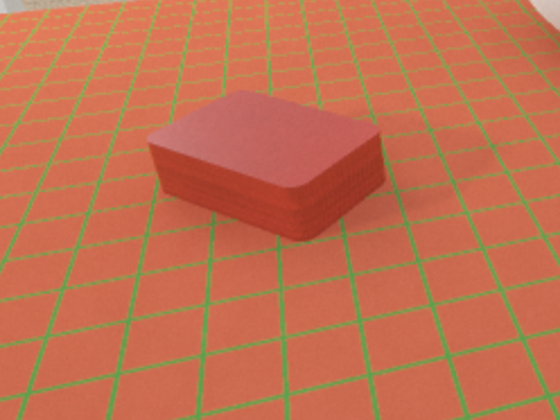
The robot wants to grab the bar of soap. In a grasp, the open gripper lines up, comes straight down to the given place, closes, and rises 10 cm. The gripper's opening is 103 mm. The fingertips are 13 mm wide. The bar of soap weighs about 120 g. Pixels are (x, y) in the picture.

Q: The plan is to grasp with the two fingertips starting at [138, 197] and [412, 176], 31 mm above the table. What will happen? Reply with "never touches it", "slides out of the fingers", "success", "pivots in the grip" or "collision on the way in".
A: never touches it
